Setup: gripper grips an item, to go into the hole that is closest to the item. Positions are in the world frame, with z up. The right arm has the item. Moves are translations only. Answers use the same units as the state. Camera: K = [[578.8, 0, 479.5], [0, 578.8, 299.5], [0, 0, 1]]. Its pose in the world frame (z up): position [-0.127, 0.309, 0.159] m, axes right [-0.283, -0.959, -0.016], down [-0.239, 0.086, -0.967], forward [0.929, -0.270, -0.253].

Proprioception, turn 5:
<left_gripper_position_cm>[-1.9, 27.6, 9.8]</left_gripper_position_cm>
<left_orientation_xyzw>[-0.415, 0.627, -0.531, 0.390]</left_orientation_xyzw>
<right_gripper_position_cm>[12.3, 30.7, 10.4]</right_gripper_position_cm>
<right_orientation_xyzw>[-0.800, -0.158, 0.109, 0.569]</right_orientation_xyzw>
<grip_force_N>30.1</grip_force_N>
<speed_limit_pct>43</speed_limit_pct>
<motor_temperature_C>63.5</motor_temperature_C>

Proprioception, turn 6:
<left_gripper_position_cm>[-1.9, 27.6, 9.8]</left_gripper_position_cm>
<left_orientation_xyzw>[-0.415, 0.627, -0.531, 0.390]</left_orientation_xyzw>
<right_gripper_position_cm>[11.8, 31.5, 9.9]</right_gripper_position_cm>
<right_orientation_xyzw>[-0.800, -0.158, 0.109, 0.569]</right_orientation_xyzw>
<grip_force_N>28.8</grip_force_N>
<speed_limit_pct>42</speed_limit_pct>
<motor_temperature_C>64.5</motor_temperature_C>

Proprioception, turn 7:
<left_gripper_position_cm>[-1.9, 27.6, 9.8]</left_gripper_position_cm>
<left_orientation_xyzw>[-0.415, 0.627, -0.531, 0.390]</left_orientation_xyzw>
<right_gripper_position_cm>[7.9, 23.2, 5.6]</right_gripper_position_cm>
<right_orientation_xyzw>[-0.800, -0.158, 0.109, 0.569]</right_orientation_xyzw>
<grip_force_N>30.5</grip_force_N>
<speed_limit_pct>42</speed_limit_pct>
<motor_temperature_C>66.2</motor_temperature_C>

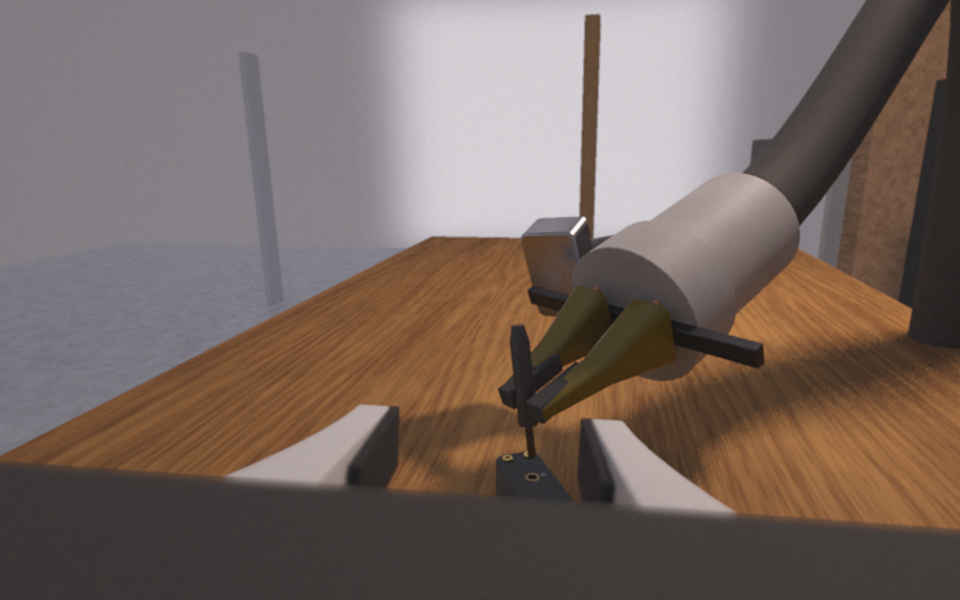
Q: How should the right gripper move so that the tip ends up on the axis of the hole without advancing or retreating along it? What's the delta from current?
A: [-0.1, 0.0, 0.0]

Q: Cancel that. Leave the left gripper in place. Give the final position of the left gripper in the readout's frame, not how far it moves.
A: [-1.9, 27.6, 9.8]
